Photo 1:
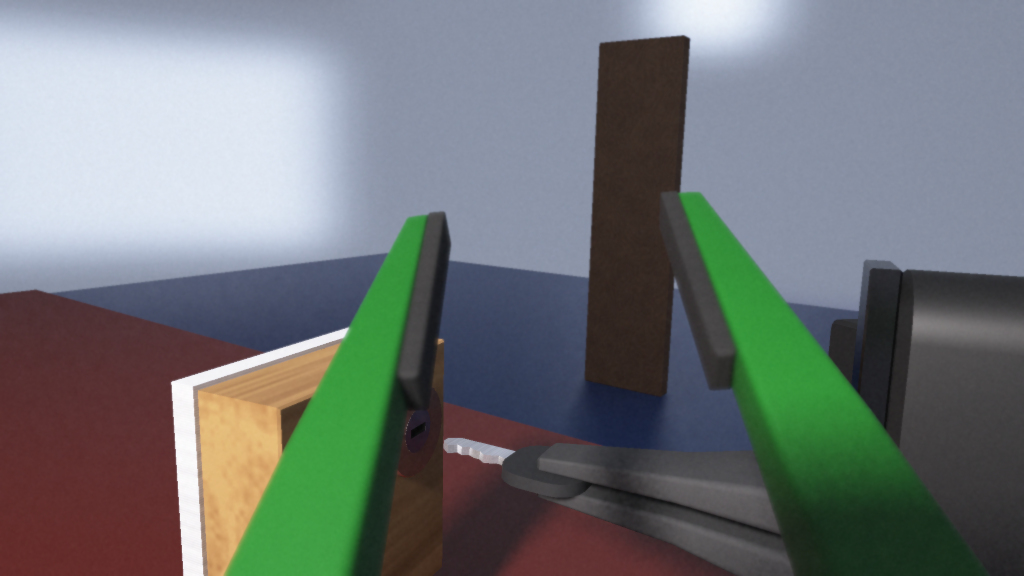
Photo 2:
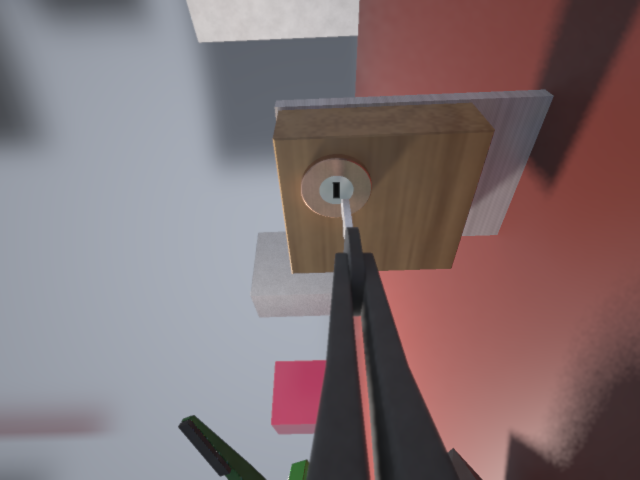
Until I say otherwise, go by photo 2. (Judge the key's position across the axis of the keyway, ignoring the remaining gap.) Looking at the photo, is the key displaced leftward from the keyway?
No

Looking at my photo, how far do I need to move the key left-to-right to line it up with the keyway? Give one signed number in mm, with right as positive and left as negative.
-2.7 mm

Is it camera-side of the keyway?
Yes.

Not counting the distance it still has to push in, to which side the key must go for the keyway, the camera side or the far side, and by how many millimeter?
To the far side, 0.8 mm.

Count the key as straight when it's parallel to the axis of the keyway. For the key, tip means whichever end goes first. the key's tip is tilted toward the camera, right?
yes
